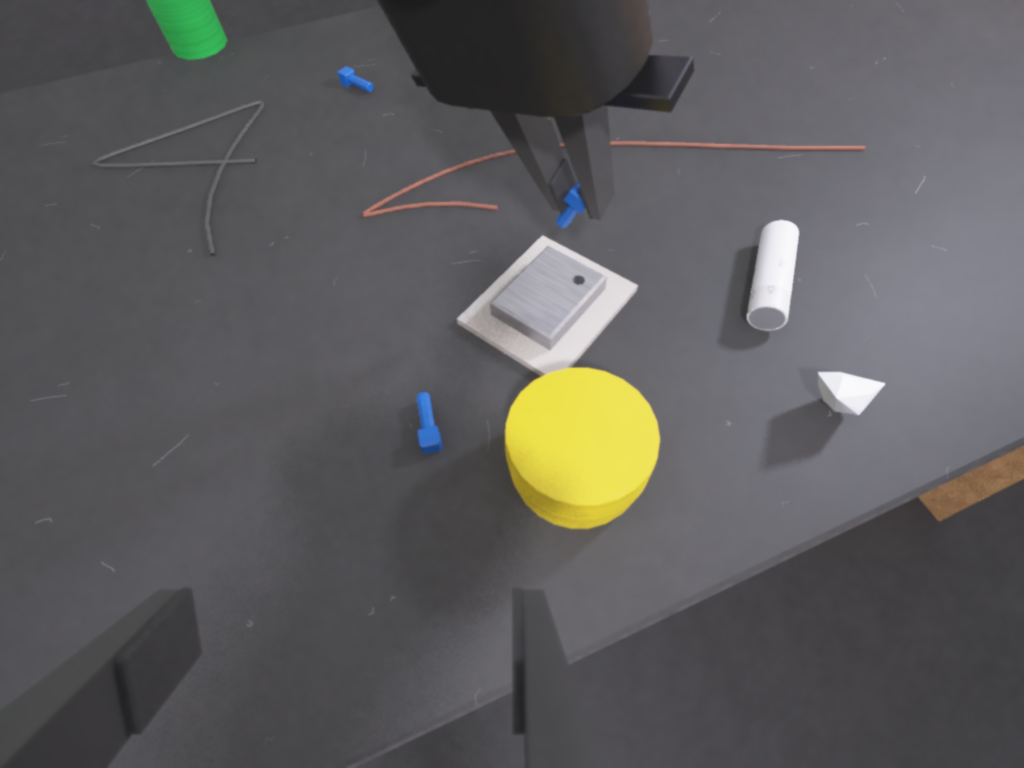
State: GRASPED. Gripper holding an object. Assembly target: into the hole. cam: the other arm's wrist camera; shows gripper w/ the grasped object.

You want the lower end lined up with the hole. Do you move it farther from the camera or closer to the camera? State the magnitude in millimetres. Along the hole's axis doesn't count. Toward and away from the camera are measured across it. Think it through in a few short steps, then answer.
Lower end at (562, 222), hole at (578, 280)
Gap along the axis ≈ 45.0 mm
Pushed straight in, it lands at (558, 281)
Its miss has a component of 3.2 px closer to the camera
Scale that way ≈ 1.31 px/mm
Offset = 3.2 / 1.31 = 2.4 mm
=> farther, 2.4 mm
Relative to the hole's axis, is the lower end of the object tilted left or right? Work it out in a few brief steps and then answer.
Lower end at (562, 222)
20 mm back along its center line: (575, 203)
If it were straight, that would be at (564, 190)
The difference has a component of 12.4 px right
At about 2.1 px/mm, that's 12.4 / 2.1 = 5.9 mm
Its back end leans asin(5.9 / 20) = 17° that way, so its lower end points left
=> left
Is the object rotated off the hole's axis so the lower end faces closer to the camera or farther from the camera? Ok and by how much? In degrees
farther, 19°
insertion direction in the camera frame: [0.03, 0.52, 0.85]
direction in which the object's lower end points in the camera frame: [-0.23, 0.17, 0.96]
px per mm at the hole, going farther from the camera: 1.3
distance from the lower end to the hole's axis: 11.6 mm
